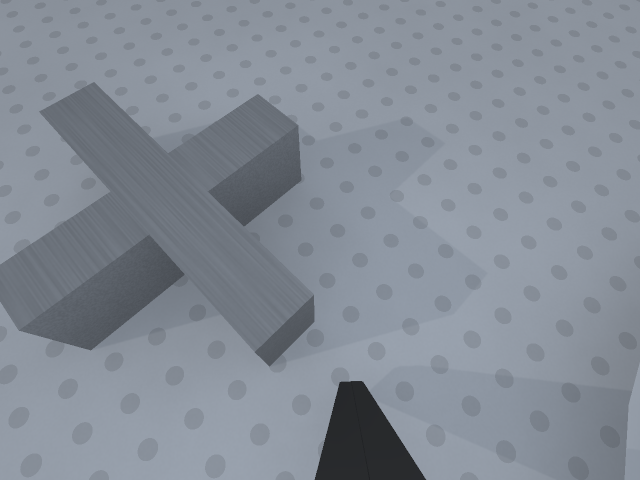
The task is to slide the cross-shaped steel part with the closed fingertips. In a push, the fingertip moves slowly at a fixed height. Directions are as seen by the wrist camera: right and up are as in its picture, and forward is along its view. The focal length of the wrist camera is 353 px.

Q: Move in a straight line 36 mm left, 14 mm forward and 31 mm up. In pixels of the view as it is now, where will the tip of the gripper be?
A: [231, 273]

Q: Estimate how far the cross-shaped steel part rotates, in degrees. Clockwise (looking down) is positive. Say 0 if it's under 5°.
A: 0
